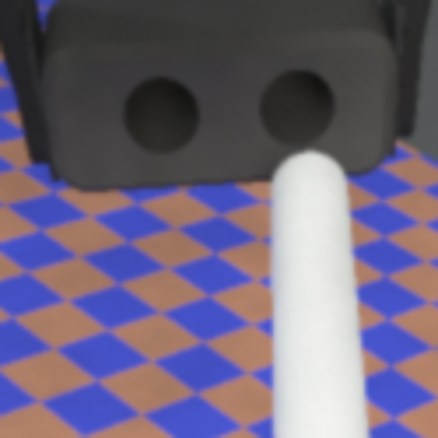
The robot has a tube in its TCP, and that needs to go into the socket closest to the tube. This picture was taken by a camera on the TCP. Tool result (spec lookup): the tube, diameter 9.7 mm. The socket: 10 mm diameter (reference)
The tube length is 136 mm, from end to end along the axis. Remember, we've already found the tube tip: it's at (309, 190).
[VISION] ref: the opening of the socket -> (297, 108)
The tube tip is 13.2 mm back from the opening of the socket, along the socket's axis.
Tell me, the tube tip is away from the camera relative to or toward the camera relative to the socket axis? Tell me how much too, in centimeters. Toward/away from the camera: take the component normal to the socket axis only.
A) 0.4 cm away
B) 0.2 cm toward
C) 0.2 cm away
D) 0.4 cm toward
A
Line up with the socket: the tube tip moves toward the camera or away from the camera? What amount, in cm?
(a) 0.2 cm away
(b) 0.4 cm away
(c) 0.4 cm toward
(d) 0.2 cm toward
c
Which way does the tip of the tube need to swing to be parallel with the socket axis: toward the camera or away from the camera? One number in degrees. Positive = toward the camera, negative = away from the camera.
2
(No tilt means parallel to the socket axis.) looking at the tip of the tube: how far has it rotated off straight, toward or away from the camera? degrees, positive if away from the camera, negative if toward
+2°
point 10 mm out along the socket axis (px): (304, 145)
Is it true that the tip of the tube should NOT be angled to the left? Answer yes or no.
no
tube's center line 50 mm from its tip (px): (320, 424)
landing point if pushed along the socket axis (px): (299, 140)
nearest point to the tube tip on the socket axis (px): (307, 157)
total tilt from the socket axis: 5°
